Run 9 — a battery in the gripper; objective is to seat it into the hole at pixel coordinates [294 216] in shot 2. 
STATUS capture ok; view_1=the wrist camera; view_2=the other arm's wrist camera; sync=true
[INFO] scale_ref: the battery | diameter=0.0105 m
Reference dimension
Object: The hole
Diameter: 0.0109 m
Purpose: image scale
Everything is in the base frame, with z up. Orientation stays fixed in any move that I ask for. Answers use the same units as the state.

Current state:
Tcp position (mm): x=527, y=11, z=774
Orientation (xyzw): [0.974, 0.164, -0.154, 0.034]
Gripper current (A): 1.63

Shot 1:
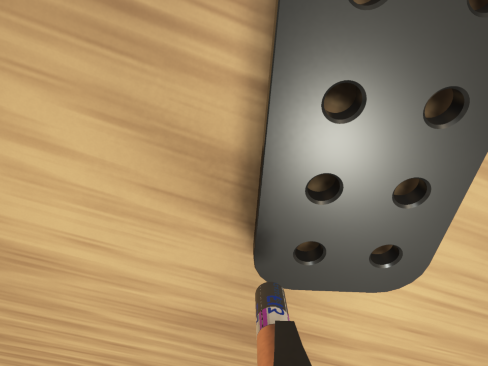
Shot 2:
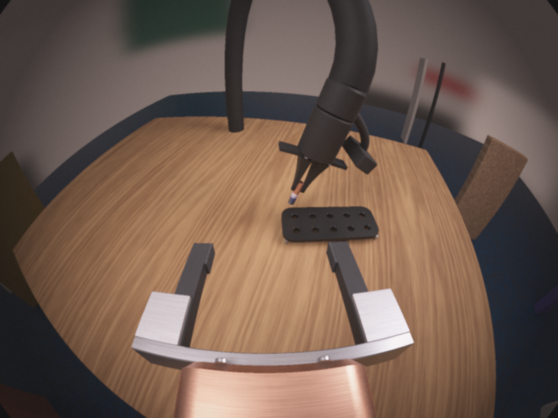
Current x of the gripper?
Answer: 527 mm
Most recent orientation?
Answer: [0.974, 0.164, -0.154, 0.034]
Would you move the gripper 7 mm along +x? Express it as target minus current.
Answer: x=7, y=0, z=0
